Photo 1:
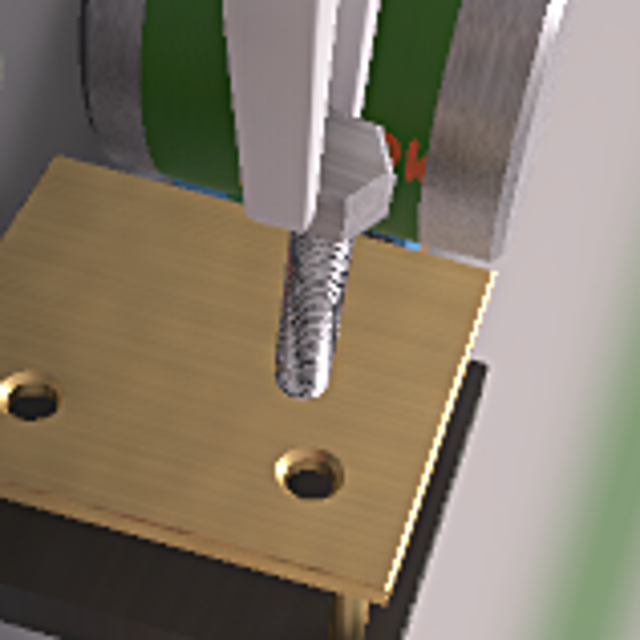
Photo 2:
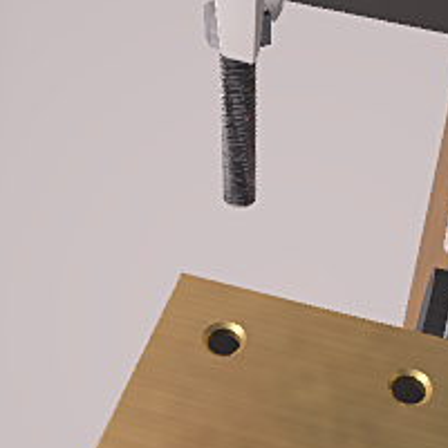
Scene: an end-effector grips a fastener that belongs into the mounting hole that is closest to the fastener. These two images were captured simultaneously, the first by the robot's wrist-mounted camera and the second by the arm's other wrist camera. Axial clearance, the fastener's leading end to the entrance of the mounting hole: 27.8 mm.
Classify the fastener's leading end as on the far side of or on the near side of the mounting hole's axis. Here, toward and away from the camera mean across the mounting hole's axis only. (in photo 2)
far side
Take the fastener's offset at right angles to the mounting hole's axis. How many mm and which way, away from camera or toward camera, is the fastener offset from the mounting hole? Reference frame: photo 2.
11 mm away from the camera.
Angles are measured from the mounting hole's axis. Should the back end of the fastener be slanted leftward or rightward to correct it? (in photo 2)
It should be slanted rightward.
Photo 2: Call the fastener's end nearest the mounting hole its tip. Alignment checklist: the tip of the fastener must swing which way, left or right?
left
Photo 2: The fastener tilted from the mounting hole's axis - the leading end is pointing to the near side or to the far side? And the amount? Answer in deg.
near side, 12 degrees
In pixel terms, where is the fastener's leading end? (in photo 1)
(301, 376)
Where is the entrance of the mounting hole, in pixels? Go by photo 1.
(310, 473)
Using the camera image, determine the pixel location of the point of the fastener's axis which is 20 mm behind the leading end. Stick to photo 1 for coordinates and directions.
(319, 256)
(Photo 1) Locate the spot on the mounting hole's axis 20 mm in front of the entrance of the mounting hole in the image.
(320, 359)
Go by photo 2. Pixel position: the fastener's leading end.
(239, 199)
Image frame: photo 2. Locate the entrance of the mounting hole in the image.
(224, 338)
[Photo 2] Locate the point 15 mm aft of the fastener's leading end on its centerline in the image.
(238, 121)
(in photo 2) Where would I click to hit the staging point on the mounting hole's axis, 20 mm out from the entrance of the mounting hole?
(224, 272)
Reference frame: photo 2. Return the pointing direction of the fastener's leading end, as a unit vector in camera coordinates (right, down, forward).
[-0.03, 0.76, 0.65]
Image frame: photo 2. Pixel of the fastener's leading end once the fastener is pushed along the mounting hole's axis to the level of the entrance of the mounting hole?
(237, 298)
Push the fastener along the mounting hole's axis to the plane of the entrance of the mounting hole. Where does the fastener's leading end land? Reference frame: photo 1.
(290, 538)
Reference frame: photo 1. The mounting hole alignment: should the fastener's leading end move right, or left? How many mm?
right, 2 mm
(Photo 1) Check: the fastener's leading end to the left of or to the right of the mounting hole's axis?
left
